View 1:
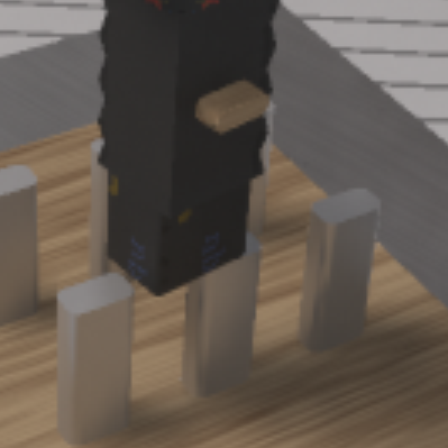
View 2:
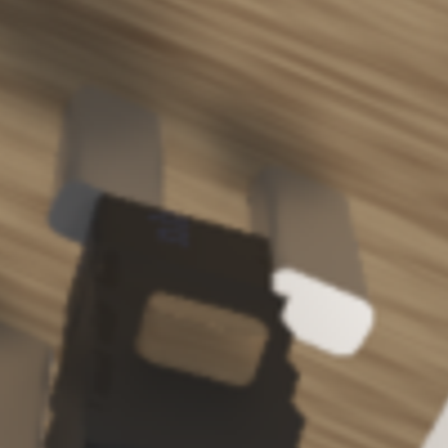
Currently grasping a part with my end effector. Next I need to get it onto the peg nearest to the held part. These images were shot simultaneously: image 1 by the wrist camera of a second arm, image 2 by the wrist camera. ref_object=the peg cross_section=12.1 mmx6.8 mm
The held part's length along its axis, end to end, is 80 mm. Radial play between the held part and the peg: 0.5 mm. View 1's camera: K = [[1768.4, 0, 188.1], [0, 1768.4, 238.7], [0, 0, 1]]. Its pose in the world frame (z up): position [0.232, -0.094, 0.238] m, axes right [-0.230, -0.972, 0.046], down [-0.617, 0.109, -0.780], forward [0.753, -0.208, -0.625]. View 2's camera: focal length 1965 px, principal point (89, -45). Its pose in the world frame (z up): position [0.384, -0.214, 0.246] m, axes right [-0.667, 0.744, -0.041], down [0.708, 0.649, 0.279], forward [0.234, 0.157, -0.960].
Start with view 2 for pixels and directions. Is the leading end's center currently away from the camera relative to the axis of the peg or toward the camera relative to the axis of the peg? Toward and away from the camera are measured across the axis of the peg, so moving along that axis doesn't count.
Away
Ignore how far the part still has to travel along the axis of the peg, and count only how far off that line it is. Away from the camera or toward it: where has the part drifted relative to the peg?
Away from it
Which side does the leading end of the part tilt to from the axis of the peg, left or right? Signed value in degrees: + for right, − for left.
0
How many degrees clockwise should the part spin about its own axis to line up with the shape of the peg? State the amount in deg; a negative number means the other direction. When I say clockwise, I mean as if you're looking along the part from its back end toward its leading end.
8
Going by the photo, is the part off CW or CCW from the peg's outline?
It's off 8° CCW.
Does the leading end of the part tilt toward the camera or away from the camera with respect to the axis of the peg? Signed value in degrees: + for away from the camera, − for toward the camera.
0
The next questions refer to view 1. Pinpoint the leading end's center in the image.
(176, 254)
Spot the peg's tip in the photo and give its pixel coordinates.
(225, 247)
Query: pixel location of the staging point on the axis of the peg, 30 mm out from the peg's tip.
(236, 99)
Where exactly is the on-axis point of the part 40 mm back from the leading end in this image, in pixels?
(187, 51)
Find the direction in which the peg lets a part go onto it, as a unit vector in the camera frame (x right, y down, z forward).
[-0.05, 0.78, 0.62]
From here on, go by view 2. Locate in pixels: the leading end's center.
(168, 271)
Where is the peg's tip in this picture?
(105, 223)
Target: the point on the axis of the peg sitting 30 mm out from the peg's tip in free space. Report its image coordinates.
(94, 356)
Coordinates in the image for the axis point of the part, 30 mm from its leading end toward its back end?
(167, 410)
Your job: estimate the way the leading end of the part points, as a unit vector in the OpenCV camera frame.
[0.04, -0.28, 0.96]
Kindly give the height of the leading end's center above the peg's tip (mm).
0.1 mm
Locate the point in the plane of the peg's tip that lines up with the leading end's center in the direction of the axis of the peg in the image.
(168, 270)
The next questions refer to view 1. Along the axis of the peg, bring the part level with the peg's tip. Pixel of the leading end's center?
(176, 255)
